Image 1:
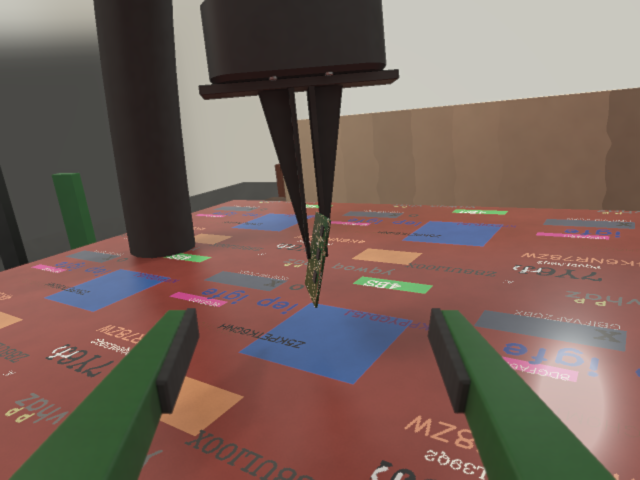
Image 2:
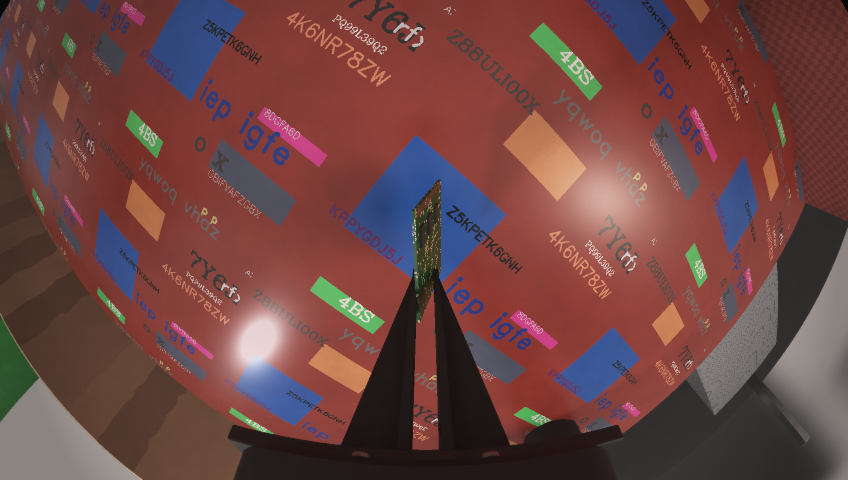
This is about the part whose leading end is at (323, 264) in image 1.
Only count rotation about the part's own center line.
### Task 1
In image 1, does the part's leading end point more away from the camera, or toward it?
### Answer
Toward

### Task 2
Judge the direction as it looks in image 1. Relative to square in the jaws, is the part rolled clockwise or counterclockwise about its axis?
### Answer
Clockwise

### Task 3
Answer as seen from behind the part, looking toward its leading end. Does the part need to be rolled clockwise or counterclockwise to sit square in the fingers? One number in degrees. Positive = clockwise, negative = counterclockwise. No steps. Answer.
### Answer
+15

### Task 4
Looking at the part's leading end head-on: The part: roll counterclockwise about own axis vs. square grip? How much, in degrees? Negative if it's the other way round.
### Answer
-15
